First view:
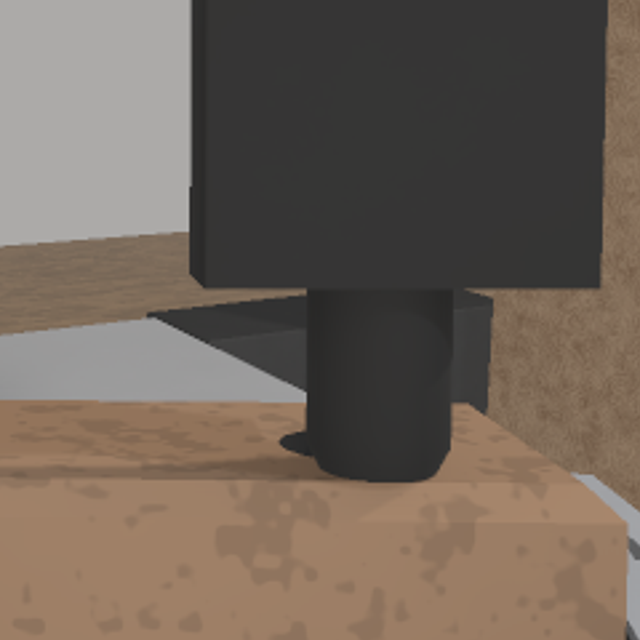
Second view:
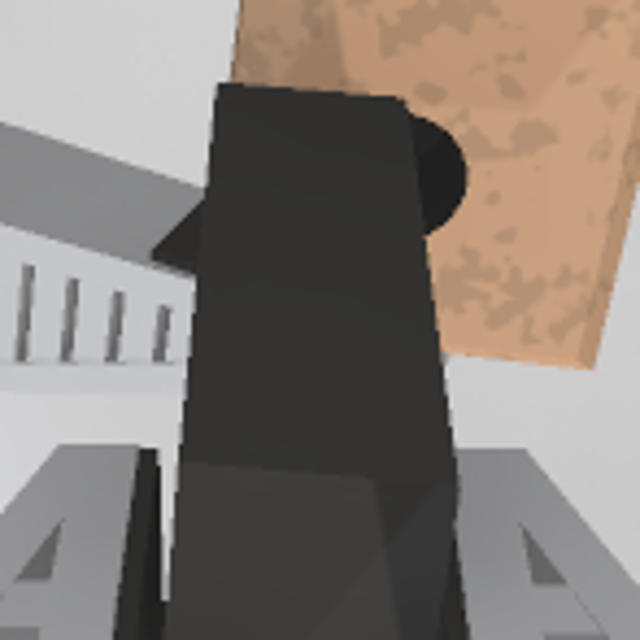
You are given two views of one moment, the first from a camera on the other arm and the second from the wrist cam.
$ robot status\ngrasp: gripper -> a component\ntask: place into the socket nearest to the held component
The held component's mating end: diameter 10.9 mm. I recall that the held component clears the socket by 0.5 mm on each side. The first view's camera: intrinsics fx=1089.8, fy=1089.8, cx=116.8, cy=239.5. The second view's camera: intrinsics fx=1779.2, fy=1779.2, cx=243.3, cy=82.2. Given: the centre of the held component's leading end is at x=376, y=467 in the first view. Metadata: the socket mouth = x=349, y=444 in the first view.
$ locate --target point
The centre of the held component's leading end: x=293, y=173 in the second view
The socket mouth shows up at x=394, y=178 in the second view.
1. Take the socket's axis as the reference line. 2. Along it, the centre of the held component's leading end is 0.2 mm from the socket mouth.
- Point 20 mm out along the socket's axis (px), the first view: x=352, y=207
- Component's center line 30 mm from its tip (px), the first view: x=382, y=75
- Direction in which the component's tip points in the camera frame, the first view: [0.00, 1.00, 0.05]
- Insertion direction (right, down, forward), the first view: [0.00, 1.00, 0.05]
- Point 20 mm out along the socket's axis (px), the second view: x=408, y=306
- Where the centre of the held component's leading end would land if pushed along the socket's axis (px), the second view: x=293, y=173
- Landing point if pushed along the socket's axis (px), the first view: x=376, y=469

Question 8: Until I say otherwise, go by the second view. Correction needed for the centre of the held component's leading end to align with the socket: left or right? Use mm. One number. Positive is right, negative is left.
8.1

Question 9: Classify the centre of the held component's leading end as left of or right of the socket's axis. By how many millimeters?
Left, 8.1 mm

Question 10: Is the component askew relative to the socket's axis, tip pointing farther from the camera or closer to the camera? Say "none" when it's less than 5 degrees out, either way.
none

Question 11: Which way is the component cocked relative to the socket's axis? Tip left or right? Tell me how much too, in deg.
0 degrees

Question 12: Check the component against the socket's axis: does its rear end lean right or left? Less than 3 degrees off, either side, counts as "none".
none

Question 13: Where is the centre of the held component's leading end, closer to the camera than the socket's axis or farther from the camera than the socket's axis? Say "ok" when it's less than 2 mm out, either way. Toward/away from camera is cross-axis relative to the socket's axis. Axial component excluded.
ok

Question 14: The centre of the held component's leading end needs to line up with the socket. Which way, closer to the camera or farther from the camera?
Farther
